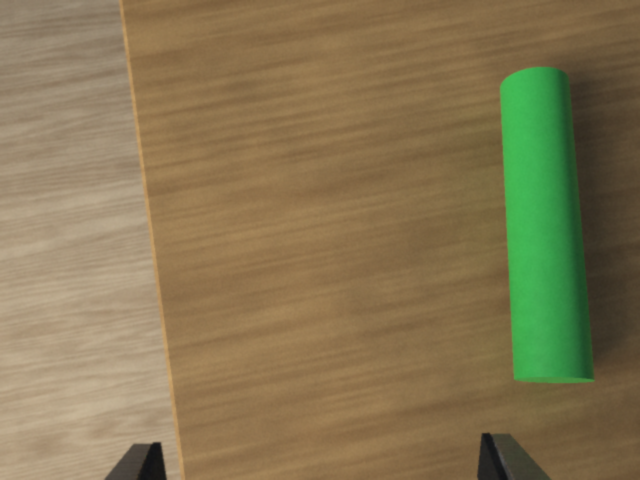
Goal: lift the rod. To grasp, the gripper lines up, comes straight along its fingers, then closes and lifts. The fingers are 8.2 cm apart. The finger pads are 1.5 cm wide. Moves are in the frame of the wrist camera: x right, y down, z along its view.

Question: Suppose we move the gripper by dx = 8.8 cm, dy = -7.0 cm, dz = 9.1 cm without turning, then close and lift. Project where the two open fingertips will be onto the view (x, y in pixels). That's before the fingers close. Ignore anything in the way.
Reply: [435, 211] and [634, 205]

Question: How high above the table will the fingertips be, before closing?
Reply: 1.2 cm

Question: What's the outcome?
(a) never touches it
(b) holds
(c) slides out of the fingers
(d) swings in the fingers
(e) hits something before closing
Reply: b
